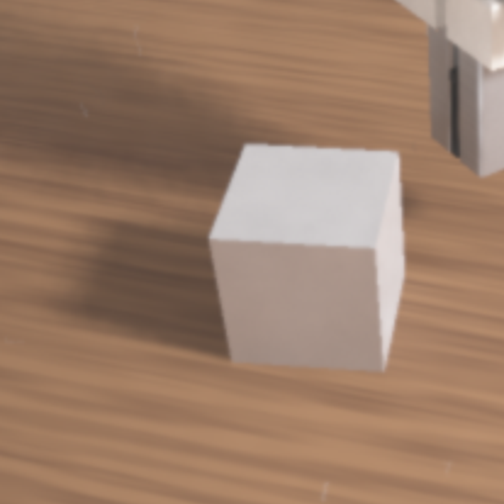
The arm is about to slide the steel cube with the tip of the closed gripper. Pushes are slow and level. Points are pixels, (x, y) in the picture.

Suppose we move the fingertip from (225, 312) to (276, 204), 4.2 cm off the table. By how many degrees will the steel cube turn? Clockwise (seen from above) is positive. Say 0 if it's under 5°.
47
